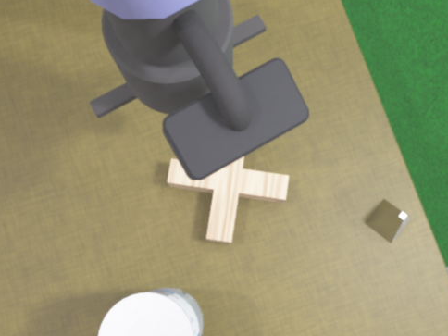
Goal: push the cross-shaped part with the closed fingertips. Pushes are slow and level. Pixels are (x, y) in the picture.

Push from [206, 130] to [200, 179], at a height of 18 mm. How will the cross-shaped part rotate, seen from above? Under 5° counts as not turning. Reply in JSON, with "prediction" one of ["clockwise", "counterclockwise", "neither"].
{"prediction": "counterclockwise"}
